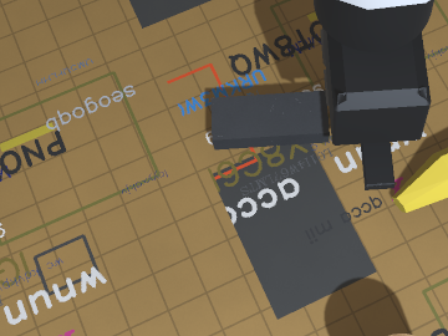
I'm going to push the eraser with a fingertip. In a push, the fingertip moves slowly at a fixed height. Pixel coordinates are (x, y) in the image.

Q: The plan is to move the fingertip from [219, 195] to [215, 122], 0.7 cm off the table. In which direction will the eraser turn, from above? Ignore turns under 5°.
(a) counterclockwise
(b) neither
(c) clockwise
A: c
